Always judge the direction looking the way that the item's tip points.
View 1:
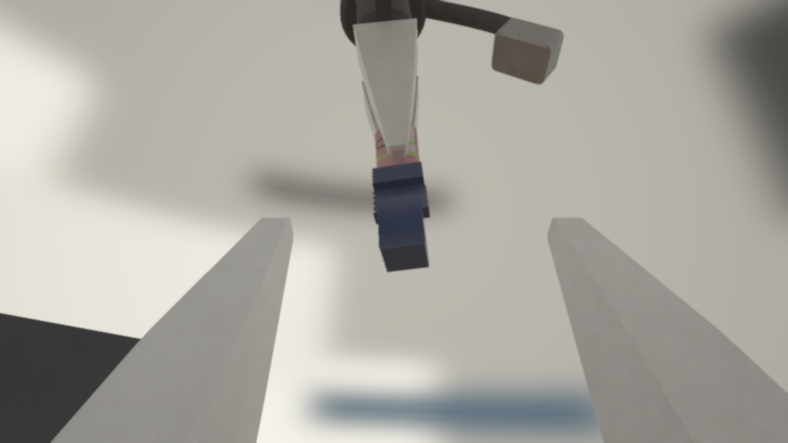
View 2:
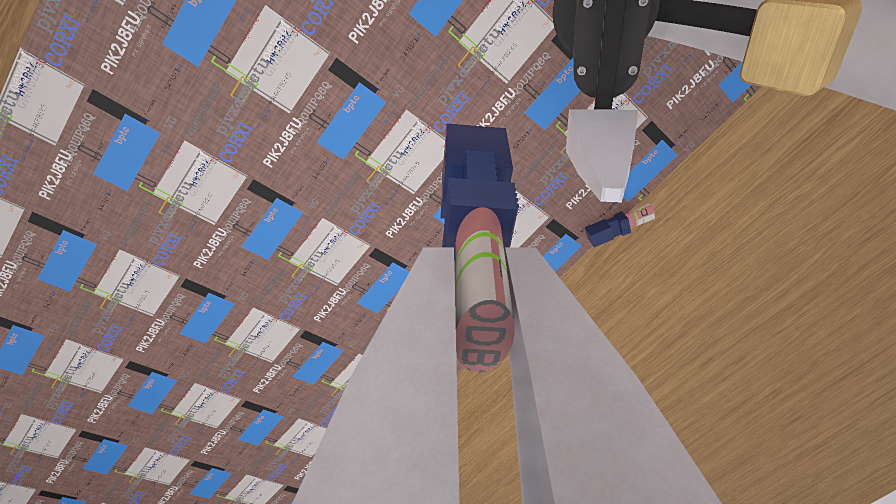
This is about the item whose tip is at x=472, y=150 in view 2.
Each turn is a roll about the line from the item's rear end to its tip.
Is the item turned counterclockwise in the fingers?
No
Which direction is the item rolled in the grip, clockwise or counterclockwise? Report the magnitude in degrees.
Clockwise, 5°
